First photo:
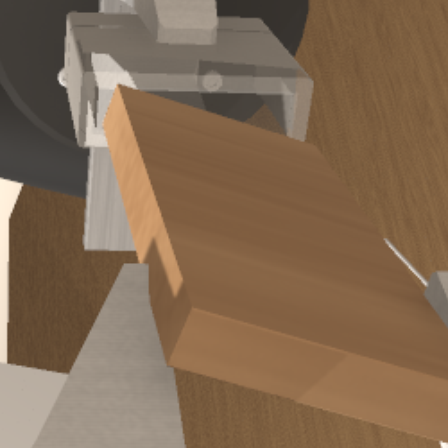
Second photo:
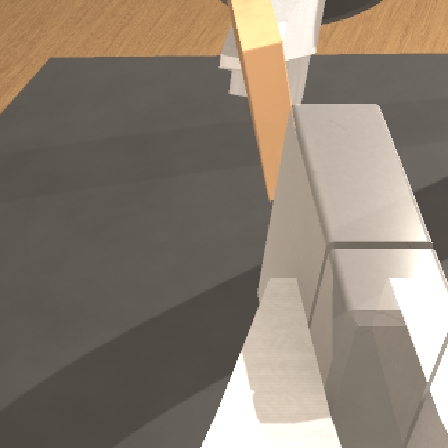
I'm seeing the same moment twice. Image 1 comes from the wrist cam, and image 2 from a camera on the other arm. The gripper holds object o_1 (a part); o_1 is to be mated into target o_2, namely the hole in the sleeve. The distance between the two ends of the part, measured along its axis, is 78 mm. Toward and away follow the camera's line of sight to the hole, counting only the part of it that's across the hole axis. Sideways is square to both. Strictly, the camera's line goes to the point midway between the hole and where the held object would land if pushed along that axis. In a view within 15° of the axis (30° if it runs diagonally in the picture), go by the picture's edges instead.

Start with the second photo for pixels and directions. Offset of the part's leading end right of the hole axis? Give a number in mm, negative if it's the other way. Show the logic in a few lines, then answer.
Tip at (275, 127), hole at (313, 208)
Gap along the axis ≈ 21.9 mm
Pushed straight in, it lands at (293, 202)
Its miss has a component of 17.3 px left
Scale that way ≈ 6.19 px/mm
Offset = 17.3 / 6.19 = 2.8 mm
=> -2.8

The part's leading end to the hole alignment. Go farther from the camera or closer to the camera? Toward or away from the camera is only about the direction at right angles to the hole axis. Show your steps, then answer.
The second photo: tip at (275, 127), hole at (313, 208)
The first photo: tip at (209, 134), hole at (194, 113)
Let g be the gap along the axis, d the offset away from the second photo's camera, and s the offset to the right in the second photo
s ≈ -2.8 mm
In the second photo it looks 16.1 mm out along the axis: 0.65 g - 0.76 d - 0.01 s = 16.1
In the first photo it looks 4.0 mm out along the axis: 0.34 g + 0.73 d + 0.59 s = 4.0
Solving: g = 21.9 mm, d = -2.4 mm
=> Farther

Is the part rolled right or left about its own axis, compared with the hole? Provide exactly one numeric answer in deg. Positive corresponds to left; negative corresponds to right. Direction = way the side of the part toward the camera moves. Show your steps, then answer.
Across its tip, its midline runs from (256, 132) to (294, 123)
Matched to the hole, that would run from (256, 127) to (294, 127)
So it's rolled about 16° left
=> 16

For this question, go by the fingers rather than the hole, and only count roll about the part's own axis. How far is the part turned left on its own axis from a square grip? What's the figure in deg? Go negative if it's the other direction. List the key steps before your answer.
Across its tip, its midline runs from (256, 132) to (294, 123)
Square in the fingers, that would run from (256, 127) to (294, 127)
So it's rolled about 16° left
=> 16
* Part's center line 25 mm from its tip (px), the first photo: (238, 191)
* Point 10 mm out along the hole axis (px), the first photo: (203, 131)
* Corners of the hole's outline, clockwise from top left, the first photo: (99, 89), (293, 95), (287, 136), (96, 130)
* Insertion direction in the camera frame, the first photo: [-0.02, -0.46, 0.89]
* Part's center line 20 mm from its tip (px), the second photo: (261, 70)
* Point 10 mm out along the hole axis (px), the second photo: (303, 173)
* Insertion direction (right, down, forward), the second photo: [0.00, 0.72, -0.69]
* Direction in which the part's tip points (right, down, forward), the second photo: [0.00, 0.72, -0.69]
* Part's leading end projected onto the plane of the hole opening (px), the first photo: (188, 93)

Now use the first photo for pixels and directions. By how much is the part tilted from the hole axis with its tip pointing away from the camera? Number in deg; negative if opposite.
0

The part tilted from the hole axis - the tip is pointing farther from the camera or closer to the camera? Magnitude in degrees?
0°
